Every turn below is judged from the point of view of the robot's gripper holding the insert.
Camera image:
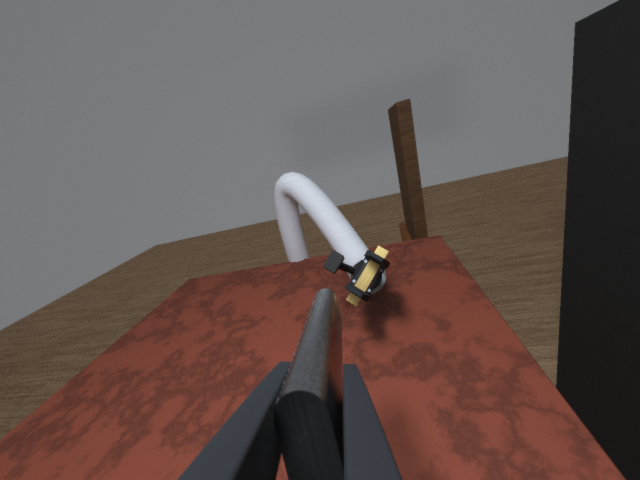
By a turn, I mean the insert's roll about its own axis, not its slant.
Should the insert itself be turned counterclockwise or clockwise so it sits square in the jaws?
clockwise

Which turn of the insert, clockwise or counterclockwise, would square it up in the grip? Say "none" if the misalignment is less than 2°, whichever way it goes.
clockwise
